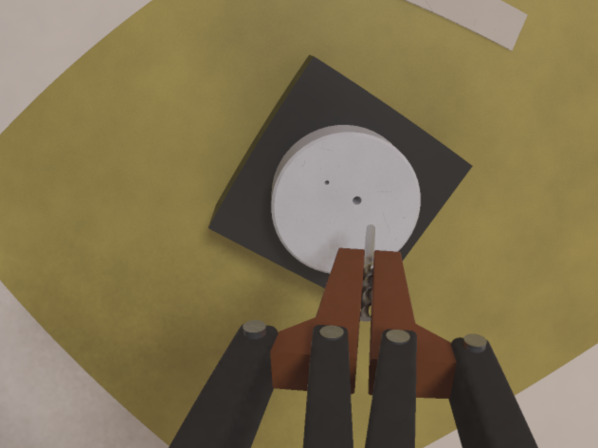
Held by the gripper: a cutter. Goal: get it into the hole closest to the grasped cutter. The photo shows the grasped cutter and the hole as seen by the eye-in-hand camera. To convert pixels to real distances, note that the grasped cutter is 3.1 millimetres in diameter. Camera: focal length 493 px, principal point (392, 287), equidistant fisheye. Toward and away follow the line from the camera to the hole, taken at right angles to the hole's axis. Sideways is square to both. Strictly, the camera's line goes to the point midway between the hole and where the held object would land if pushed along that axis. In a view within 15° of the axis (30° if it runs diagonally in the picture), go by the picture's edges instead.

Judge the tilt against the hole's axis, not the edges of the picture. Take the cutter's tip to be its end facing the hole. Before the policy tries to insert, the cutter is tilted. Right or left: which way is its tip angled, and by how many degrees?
Right, 10 degrees
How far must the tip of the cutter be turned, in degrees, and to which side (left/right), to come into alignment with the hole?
10 degrees, left
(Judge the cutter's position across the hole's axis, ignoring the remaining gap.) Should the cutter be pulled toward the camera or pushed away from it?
pulled
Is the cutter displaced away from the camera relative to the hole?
Yes
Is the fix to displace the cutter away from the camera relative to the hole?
No
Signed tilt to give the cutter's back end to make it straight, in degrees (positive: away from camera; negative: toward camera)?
+6°
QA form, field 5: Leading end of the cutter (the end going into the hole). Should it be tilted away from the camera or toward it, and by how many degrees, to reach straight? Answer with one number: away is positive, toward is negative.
-6°
